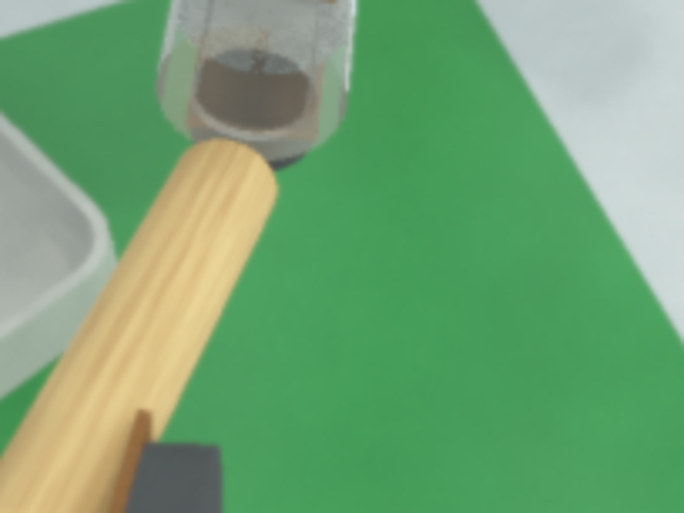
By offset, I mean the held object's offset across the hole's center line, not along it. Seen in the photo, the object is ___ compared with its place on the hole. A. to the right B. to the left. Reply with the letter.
B

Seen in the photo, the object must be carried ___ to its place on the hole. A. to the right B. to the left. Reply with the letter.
A

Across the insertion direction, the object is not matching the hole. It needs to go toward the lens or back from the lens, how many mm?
Toward the lens, 10.1 mm.

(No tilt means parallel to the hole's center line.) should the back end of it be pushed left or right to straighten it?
right

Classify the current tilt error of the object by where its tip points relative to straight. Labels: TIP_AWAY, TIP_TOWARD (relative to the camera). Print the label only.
TIP_AWAY

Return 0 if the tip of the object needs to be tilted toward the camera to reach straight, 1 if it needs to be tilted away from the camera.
0

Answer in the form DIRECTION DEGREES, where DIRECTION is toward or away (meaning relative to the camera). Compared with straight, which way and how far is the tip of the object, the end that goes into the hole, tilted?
away 14
